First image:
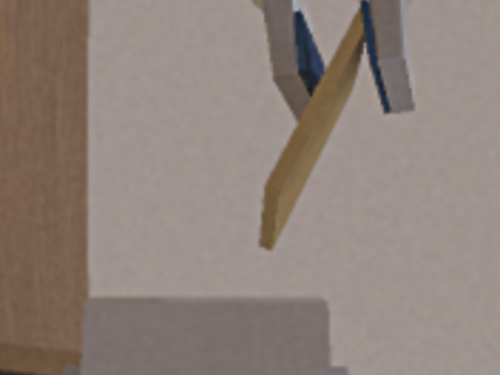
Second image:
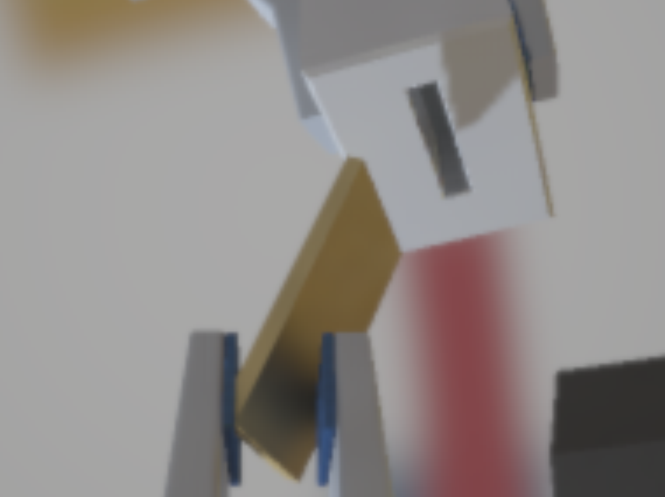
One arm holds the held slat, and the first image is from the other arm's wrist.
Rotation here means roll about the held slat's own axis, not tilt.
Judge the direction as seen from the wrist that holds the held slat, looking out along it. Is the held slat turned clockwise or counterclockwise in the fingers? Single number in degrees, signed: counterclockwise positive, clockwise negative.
21
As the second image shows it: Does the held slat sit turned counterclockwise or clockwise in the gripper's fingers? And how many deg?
counterclockwise, 21°
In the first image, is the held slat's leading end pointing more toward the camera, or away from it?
toward
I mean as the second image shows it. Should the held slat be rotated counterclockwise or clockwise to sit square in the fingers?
clockwise
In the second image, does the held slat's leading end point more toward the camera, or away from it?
away
